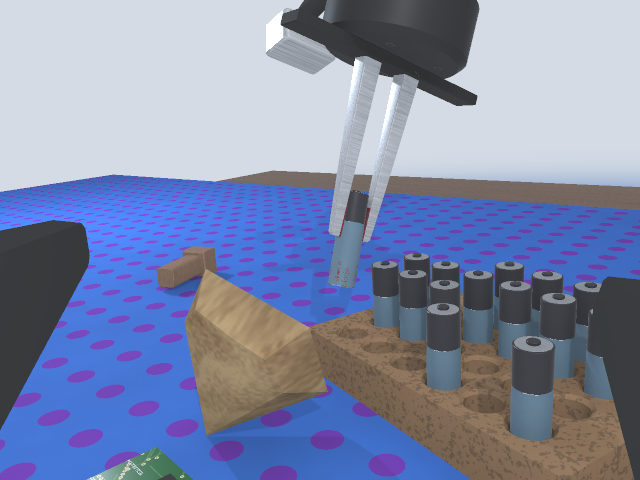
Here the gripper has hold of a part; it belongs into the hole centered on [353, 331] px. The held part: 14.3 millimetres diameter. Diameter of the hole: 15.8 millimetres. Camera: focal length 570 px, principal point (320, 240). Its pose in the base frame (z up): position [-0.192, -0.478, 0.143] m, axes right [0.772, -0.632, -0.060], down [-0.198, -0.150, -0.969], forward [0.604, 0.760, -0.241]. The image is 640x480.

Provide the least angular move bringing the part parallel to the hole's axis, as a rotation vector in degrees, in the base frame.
[5, -21, 0]

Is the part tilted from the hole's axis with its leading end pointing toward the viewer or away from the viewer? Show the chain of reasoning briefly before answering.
If it were straight, the part would be seen about 71° from end-on
It's seen about 89° from end-on
Its rear end leans 89 - 71 = 18° away from the viewer, so its leading end points toward the viewer
Answer: Toward

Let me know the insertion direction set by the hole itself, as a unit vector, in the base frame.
[0.00, 0.00, -1.00]

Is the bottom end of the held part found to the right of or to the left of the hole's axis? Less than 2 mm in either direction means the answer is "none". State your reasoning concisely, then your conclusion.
Leading end at (341, 286), hole at (353, 331)
Gap along the axis ≈ 23.0 mm
Pushed straight in, it lands at (343, 326)
Its miss has a component of 10.0 px to the left
Scale that way ≈ 1.88 px/mm
Offset = 10.0 / 1.88 = 5.3 mm
Answer: Left

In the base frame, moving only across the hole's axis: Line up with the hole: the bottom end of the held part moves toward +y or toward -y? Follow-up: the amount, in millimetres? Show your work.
Move to the right ≈ 5.3 mm, along [0.76, -0.66, 0.00]
Move away from the viewer ≈ -6.8 mm, along [0.66, 0.76, 0.00]
y: 5.3 × -0.66 + -6.8 × 0.76 = -8.7 mm
Answer: -y, 8.7 mm

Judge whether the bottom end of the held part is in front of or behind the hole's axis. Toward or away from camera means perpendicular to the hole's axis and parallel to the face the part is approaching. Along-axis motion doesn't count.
Behind

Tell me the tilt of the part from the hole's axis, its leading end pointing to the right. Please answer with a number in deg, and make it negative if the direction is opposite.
-12

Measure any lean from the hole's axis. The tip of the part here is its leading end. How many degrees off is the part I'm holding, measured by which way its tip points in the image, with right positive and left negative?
-12°

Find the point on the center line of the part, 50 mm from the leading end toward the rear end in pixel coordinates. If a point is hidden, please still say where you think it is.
(355, 193)

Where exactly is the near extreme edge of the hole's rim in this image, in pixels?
(354, 337)

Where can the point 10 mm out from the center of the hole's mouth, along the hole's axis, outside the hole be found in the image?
(352, 313)

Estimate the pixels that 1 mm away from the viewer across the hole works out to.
0.8

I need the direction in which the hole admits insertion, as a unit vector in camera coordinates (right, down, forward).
[0.06, 0.97, 0.24]

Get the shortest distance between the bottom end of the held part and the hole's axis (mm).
8.6 mm
